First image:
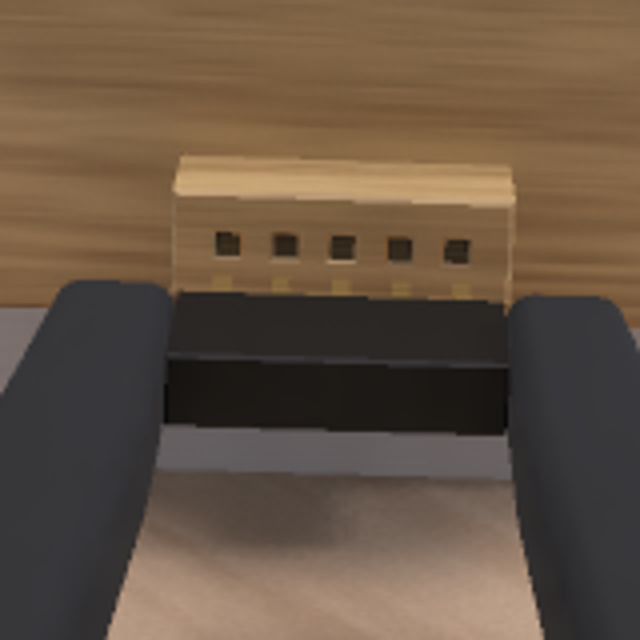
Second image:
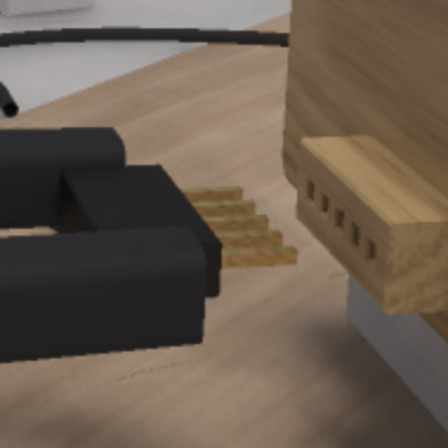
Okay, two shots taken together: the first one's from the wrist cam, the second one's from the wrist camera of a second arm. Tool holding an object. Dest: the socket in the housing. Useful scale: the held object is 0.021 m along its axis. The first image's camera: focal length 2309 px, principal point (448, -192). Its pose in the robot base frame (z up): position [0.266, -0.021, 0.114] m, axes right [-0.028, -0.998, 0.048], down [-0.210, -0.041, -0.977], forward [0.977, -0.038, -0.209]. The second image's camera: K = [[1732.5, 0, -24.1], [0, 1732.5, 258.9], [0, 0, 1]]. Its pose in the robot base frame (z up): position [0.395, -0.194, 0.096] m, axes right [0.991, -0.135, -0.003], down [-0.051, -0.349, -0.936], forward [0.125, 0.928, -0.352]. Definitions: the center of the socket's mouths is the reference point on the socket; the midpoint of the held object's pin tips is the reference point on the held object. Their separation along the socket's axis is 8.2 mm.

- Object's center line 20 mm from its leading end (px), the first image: (337, 392)
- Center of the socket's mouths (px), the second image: (339, 220)
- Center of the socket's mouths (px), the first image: (342, 249)
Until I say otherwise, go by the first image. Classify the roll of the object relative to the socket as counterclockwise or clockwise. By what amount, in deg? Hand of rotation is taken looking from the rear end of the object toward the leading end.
0.0 deg
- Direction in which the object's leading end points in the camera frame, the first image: [-0.03, -0.21, 0.98]
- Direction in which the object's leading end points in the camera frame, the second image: [0.99, -0.05, 0.13]
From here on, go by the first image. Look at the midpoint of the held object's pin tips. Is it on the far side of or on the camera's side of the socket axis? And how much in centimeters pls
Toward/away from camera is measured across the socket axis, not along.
Camera's side, 0.02 cm
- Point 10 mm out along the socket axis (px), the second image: (250, 225)
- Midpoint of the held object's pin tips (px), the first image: (341, 285)
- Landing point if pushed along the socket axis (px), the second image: (339, 219)
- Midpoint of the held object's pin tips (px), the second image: (267, 223)
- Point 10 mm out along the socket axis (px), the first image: (340, 296)
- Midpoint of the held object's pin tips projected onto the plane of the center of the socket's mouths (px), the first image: (343, 247)
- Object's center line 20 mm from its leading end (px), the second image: (87, 231)
